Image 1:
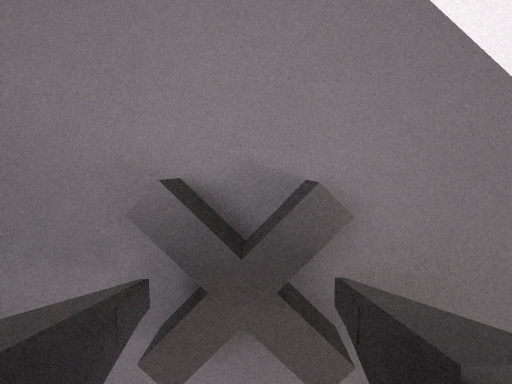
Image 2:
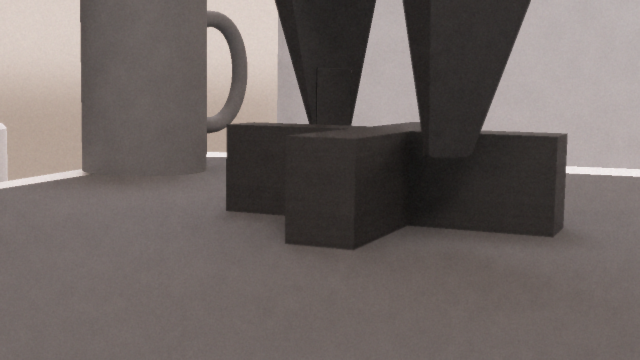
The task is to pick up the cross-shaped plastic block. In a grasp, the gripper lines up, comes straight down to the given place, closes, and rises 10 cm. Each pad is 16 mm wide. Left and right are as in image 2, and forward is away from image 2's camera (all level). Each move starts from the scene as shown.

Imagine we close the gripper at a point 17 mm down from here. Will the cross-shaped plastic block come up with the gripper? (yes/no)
yes

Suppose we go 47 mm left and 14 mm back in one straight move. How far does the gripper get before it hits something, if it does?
About 18 mm

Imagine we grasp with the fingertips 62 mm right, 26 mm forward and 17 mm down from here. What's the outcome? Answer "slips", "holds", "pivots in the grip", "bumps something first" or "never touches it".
slips

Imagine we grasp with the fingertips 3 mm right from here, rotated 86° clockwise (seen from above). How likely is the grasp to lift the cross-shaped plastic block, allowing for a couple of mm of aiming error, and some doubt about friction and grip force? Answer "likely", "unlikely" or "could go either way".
likely

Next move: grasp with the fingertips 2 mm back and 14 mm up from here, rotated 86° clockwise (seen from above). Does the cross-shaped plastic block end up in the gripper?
No.

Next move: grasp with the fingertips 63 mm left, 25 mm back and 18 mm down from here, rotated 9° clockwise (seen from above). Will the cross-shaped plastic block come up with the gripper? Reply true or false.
false

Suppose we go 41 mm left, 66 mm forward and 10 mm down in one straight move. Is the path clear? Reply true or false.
false

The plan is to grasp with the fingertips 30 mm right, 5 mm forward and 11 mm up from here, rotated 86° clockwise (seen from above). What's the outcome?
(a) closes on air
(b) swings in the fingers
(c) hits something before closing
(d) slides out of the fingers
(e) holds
a

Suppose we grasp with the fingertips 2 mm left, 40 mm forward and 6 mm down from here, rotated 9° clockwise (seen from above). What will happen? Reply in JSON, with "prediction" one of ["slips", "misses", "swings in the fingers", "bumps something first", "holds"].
{"prediction": "bumps something first"}

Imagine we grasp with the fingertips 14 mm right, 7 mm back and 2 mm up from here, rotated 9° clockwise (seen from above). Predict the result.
A finger hits the cross-shaped plastic block on the way in.

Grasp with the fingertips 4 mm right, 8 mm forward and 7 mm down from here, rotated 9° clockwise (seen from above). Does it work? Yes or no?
Yes

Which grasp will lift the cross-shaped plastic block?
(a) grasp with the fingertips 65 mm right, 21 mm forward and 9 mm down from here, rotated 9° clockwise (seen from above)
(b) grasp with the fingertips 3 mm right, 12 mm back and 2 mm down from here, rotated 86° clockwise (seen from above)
(b)
